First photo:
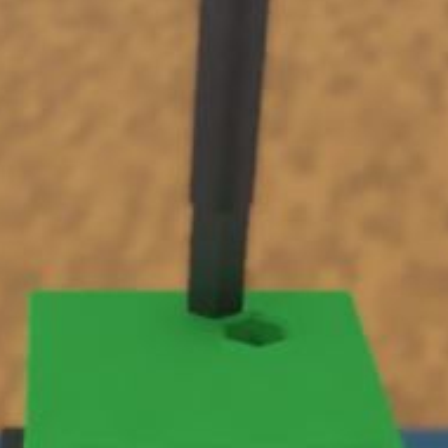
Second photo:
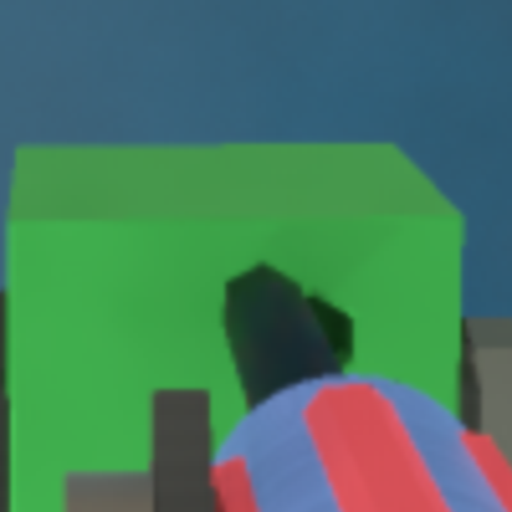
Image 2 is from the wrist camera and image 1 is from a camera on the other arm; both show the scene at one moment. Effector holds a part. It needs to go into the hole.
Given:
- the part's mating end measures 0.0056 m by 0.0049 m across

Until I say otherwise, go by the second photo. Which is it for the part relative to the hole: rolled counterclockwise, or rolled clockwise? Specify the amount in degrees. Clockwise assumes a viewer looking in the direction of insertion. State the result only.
Clockwise, 2 deg
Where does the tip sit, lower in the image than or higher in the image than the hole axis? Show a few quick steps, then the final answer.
Tip at (261, 304), hole at (312, 340)
Gap along the axis ≈ 0.8 mm
Pushed straight in, it lands at (260, 302)
Its miss has a component of 38.0 px up in the image
Scale that way ≈ 15.27 px/mm
Offset = 38.0 / 15.27 = 2.5 mm
Answer: Higher
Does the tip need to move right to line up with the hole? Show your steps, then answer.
Tip at (261, 304), hole at (312, 340)
Gap along the axis ≈ 0.8 mm
Pushed straight in, it lands at (260, 302)
Its miss has a component of 53.2 px left
Scale that way ≈ 15.36 px/mm
Offset = 53.2 / 15.36 = 3.5 mm
Answer: Yes
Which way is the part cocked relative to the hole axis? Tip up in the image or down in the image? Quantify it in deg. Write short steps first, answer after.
Tip at (261, 304)
50 mm back along its center line: (314, 438)
If it were straight, that would be at (314, 438)
The difference has a component of 0.0 px up in the image
At about 19.27 px/mm, that's 0.0 / 19.27 = 0.0 mm
Its back end leans asin(0.0 / 50) = 0° that way
Answer: 0 deg
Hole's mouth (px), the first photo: (254, 328)
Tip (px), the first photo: (213, 307)
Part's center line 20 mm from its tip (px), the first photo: (229, 82)
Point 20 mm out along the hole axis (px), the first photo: (273, 102)
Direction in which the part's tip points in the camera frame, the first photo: [0.01, 0.81, 0.59]
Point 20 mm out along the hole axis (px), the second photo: (335, 390)
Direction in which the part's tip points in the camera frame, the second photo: [0.03, -0.25, 0.97]
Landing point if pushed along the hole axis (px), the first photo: (213, 315)
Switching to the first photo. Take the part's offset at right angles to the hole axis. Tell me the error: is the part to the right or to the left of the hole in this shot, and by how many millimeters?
To the left, 3.7 millimeters
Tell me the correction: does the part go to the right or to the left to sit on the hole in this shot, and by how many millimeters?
To the right, 3.7 millimeters
